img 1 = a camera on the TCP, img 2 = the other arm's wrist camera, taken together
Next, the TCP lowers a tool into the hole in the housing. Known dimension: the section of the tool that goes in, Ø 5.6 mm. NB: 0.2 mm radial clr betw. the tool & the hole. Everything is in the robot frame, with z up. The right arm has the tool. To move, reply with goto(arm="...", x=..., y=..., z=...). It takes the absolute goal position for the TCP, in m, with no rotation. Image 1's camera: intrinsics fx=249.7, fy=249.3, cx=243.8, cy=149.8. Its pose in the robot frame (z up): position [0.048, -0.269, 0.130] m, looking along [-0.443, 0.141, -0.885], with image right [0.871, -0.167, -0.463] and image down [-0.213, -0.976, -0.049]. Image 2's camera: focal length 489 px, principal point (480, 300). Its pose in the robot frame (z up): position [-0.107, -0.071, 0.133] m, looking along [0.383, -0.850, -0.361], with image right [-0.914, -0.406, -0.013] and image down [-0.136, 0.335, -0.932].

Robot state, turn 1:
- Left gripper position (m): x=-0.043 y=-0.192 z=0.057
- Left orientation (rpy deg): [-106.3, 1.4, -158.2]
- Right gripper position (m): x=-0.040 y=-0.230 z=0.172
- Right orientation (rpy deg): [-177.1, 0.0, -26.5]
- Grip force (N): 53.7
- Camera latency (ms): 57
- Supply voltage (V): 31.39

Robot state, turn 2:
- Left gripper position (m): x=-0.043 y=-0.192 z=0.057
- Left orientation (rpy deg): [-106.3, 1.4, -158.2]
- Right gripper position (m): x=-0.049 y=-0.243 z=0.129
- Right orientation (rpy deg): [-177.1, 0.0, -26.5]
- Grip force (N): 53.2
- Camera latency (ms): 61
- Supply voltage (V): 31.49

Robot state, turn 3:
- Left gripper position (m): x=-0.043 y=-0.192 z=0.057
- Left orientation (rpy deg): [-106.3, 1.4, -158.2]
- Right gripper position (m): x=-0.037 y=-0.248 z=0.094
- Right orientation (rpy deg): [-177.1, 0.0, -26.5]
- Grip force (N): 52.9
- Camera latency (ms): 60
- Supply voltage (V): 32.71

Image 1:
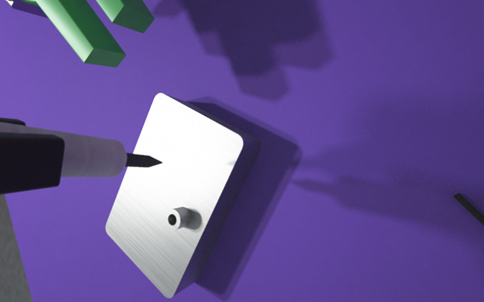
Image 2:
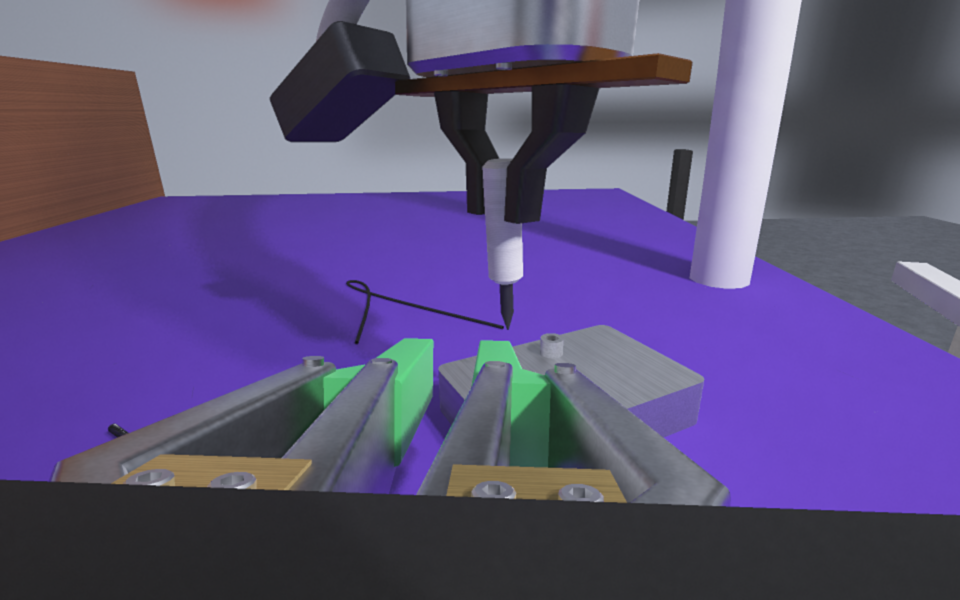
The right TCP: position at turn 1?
x=-0.040 y=-0.230 z=0.172
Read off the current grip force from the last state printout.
52.9 N
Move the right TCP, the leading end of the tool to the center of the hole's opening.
goto(arm="right", x=-0.049, y=-0.276, z=0.080)
